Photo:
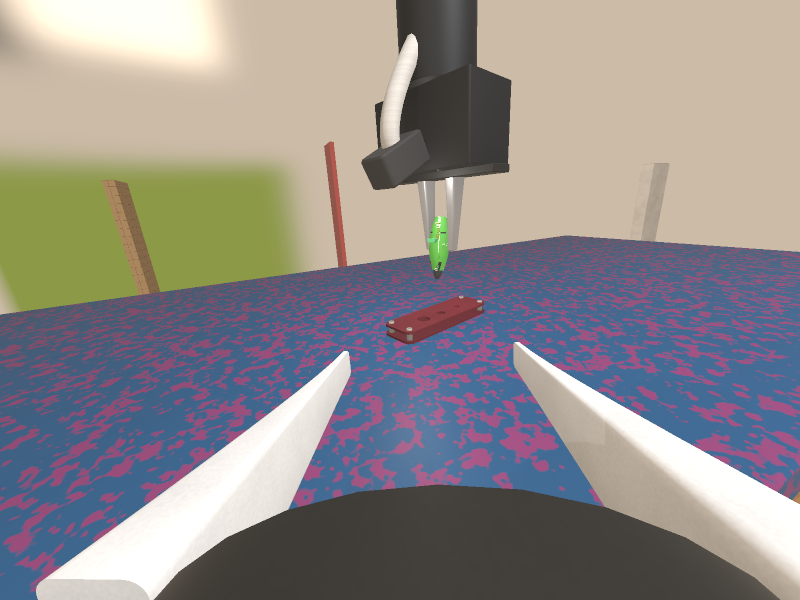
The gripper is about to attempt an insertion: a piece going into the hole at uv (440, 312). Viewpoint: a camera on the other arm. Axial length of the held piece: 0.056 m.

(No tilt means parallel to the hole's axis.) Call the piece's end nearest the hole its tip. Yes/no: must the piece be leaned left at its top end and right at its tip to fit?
yes
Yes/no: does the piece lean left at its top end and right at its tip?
no
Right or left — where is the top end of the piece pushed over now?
It is pushed over to the right.
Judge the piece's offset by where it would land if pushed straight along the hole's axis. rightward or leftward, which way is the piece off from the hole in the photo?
leftward
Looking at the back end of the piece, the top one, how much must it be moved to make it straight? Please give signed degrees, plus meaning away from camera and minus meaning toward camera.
-5°
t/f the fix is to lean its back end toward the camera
true
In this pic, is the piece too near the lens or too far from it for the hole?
Too far
